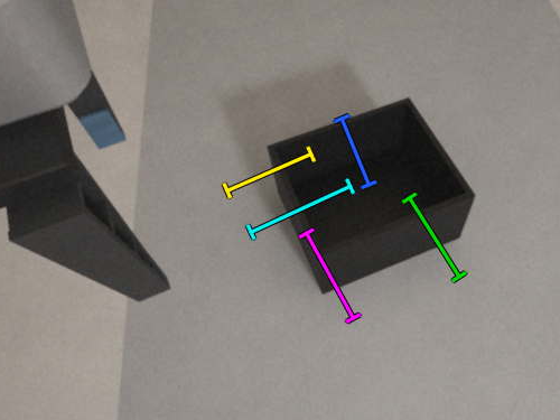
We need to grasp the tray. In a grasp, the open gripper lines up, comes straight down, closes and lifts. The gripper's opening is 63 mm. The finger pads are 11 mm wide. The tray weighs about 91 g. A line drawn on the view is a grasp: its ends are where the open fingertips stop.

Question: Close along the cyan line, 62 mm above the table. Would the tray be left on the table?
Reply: Yes.
